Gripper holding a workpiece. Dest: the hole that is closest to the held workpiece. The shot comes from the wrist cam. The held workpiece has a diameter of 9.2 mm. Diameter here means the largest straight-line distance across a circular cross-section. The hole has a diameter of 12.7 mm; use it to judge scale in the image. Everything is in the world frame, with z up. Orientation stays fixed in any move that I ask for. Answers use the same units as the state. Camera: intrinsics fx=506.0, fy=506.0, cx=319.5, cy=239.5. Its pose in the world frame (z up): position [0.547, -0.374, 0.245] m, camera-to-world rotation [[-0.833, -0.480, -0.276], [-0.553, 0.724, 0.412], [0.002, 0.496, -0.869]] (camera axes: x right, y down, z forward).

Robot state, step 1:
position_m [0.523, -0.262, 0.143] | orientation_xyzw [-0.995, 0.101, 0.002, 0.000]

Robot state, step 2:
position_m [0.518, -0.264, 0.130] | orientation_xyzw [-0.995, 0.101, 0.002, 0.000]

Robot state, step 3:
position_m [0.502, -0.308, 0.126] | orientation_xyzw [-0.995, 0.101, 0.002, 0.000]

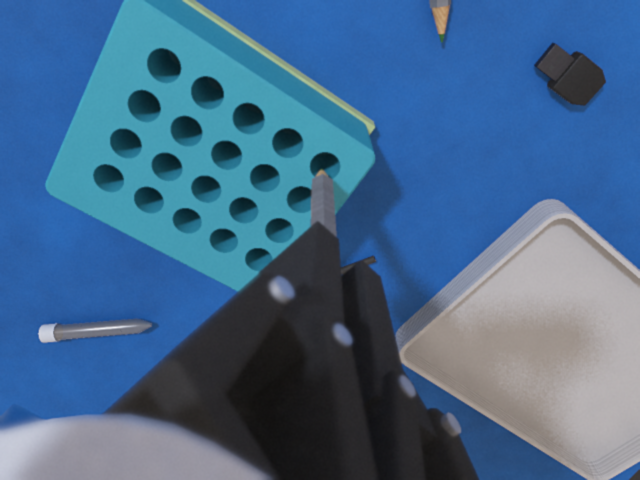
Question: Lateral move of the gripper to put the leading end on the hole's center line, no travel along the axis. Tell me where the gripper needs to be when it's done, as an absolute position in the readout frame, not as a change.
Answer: [0.501, -0.310, 0.126]
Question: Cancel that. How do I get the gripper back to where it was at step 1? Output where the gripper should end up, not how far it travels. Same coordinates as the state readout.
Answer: [0.523, -0.262, 0.143]
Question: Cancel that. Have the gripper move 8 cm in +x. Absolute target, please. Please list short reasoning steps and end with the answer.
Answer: Now at [0.502, -0.308, 0.126]
Move by [0.080, 0.000, 0.000]
x: 0.502 + 0.080 = 0.582
y: -0.308 + 0.000 = -0.308
z: 0.126 + 0.000 = 0.126
Final answer: [0.582, -0.308, 0.126]
